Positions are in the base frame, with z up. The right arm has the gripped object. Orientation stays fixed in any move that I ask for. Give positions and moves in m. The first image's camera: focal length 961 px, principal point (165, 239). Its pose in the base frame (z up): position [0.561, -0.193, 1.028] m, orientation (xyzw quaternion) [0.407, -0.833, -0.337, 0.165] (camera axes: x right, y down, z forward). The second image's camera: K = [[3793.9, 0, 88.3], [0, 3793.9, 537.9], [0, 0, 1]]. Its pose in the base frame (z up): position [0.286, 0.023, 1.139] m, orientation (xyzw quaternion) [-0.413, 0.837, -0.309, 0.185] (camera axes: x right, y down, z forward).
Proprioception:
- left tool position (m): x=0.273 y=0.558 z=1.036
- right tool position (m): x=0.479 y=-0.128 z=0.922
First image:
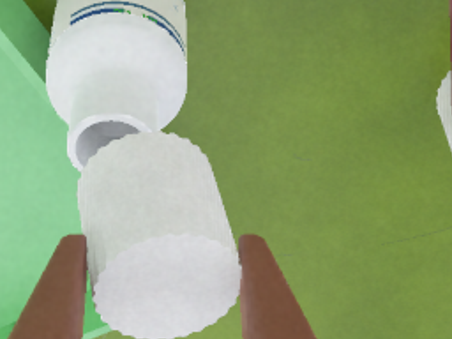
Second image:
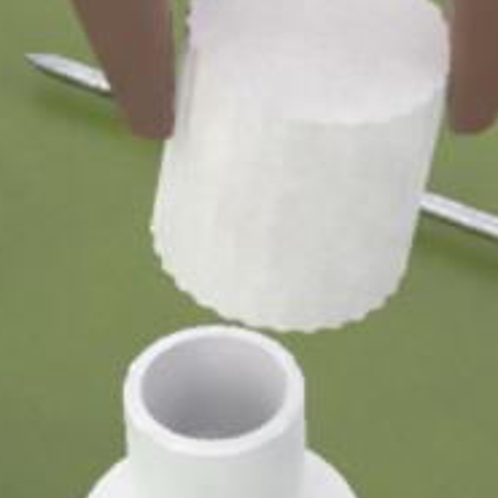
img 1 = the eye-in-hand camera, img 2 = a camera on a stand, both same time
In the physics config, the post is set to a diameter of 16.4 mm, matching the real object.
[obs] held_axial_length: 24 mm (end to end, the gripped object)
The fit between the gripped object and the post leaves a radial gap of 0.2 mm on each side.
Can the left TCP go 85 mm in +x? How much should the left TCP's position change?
x=0.085 y=0.000 z=0.000

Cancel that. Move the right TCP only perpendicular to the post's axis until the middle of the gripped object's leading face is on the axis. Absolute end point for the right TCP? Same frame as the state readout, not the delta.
x=0.480 y=-0.121 z=0.922
